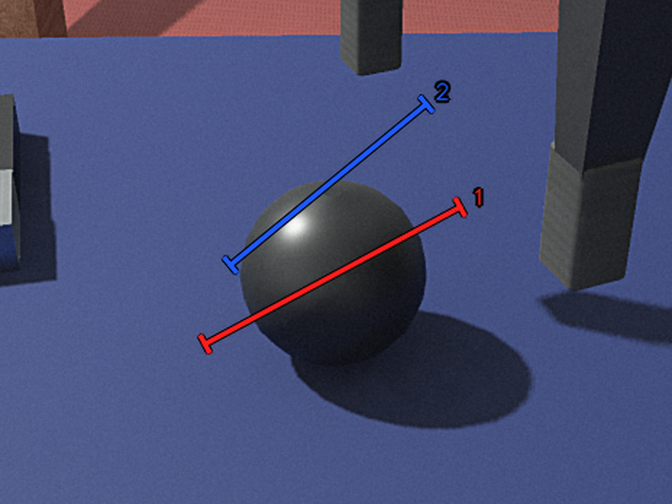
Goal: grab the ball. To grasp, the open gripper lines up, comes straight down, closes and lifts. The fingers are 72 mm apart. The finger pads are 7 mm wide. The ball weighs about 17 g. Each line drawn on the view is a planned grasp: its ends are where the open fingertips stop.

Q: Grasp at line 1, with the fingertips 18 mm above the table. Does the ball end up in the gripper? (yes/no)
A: yes
